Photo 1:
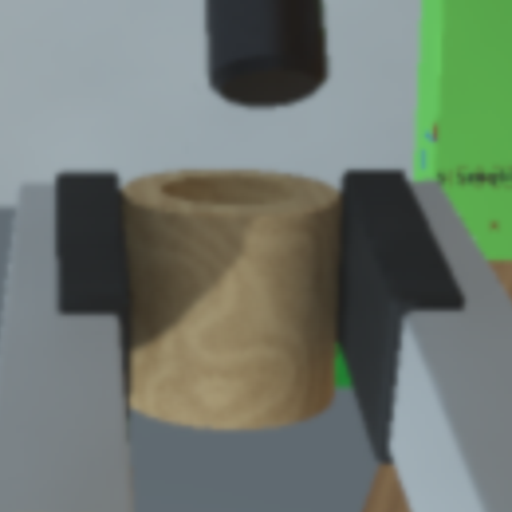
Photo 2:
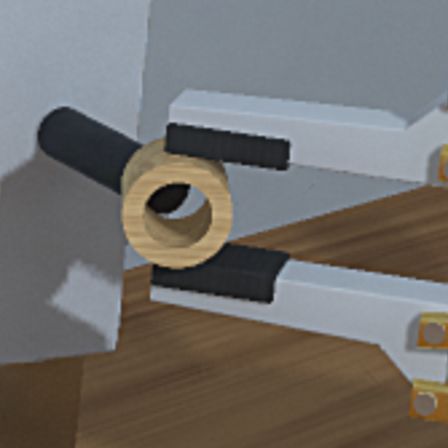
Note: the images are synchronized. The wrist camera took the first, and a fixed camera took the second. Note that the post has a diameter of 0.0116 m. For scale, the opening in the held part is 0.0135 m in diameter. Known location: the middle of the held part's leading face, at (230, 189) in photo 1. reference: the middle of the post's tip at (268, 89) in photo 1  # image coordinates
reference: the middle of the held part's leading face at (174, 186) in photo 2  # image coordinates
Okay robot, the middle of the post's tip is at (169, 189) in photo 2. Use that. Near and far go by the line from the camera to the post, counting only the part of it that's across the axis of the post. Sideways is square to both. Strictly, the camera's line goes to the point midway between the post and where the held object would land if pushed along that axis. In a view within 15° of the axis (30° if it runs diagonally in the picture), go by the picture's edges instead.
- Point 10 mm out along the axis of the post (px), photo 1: (274, 188)
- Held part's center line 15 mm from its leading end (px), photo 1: (226, 338)
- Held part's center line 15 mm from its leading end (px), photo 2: (176, 207)
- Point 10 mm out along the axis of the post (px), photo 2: (196, 203)
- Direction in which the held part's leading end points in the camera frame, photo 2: [-0.15, -0.24, 0.96]
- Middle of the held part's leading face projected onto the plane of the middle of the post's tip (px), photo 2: (152, 174)
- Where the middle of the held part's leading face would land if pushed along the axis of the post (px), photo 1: (226, 108)

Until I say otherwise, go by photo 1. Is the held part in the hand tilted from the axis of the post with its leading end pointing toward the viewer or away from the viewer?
Toward

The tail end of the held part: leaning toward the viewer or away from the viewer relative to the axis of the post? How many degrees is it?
Away, 31 deg

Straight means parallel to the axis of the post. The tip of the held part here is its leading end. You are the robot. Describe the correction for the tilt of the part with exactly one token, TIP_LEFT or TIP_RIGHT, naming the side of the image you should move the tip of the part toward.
TIP_LEFT

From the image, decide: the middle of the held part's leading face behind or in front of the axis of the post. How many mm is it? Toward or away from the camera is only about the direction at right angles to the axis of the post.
Behind, 4 mm

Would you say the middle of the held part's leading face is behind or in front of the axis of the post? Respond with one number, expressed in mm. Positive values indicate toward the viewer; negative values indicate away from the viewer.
-4
